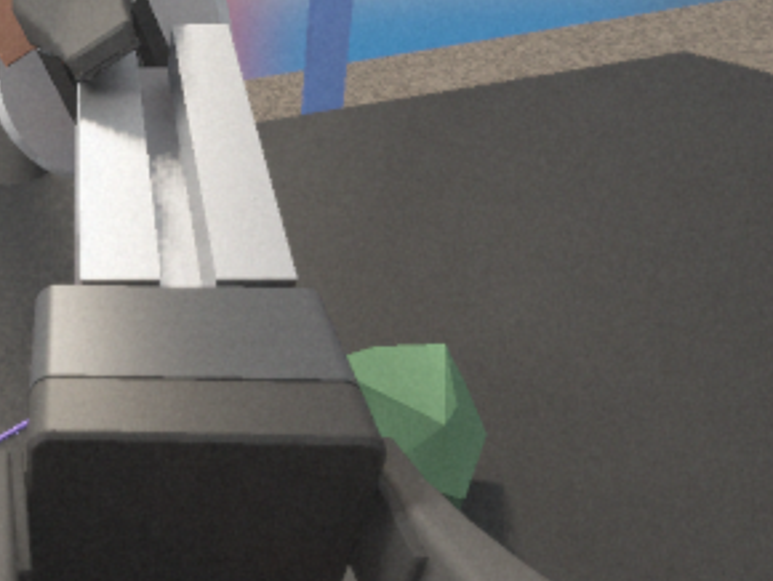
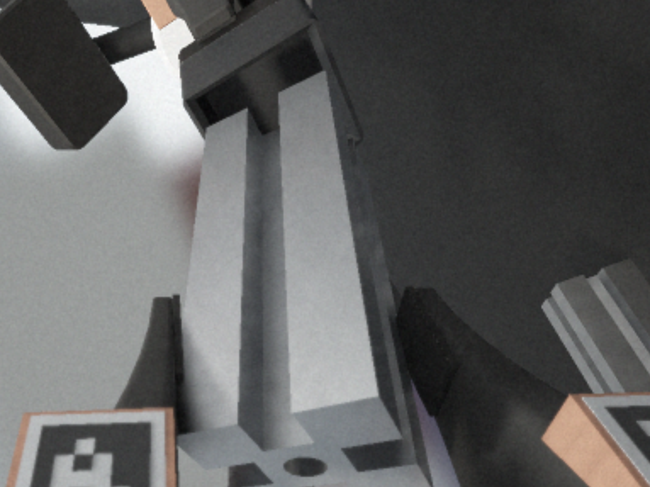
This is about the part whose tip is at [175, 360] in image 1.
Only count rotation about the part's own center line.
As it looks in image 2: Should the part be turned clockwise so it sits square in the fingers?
yes

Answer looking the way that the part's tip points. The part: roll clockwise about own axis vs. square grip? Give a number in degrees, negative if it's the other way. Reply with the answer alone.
-30.0

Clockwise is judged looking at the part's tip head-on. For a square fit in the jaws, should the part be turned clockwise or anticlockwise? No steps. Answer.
anticlockwise

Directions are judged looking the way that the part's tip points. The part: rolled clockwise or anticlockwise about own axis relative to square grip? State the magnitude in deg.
30.0 degrees anticlockwise
